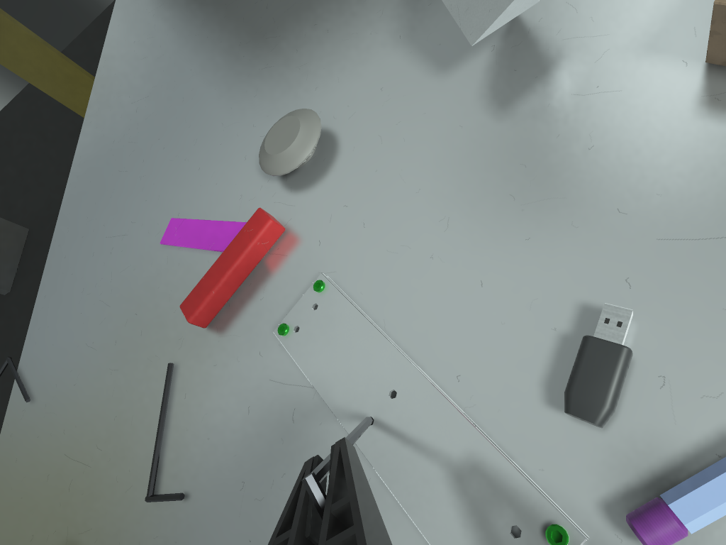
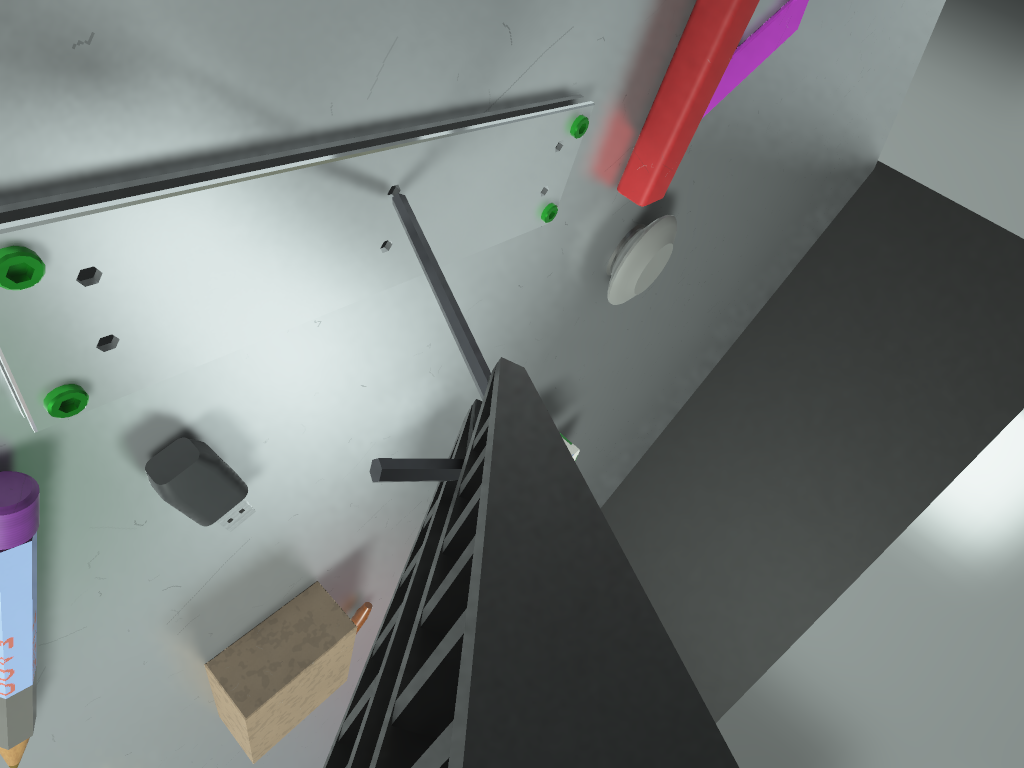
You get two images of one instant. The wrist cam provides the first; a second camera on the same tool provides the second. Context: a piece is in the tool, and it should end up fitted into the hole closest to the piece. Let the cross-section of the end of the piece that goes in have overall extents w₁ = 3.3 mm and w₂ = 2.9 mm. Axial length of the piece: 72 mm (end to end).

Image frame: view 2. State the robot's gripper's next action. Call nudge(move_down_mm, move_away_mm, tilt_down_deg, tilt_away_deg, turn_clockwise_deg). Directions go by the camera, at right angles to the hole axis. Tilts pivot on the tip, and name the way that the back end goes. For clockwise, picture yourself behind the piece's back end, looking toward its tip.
nudge(-0.6, 0.0, -17, 19, -17)
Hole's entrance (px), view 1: (370, 421)
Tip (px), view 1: (368, 420)
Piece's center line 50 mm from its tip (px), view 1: (334, 457)
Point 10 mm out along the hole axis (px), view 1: (356, 418)
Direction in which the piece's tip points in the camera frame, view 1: [0.20, 0.13, 0.97]
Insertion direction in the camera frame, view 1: [0.51, 0.37, 0.78]
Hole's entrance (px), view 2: (394, 192)
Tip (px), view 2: (398, 199)
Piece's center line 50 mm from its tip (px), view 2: (479, 371)
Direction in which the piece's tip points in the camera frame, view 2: [-0.37, -0.74, 0.56]
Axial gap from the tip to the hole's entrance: 2 mm
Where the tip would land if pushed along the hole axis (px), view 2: (392, 194)
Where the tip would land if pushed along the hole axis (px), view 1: (371, 421)
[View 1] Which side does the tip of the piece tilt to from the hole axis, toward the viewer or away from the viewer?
Away
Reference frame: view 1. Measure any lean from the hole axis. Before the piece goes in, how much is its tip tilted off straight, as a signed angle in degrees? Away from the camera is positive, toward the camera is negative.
+22°
